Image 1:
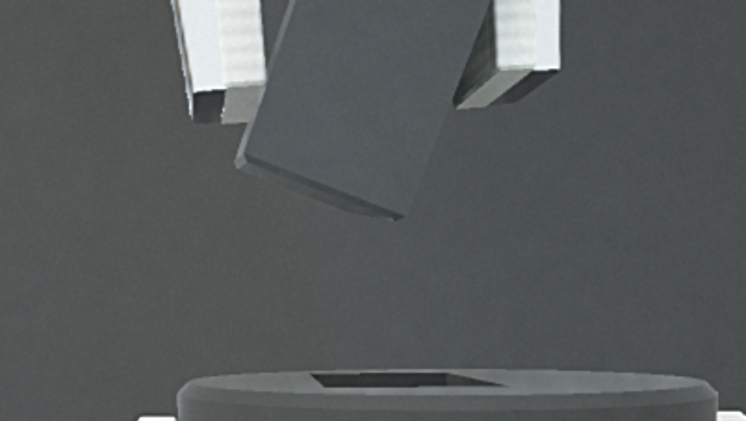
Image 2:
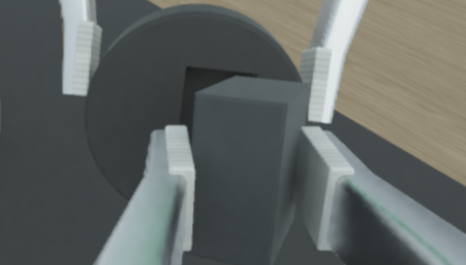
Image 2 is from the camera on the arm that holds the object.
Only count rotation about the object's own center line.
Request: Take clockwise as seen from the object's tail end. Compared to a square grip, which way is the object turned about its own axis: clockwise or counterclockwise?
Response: Clockwise
